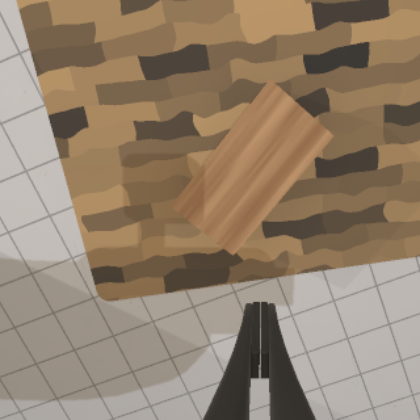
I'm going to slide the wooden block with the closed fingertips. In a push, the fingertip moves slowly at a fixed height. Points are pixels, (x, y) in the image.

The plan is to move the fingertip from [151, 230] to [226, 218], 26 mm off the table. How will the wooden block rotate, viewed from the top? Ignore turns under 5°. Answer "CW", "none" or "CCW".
CCW
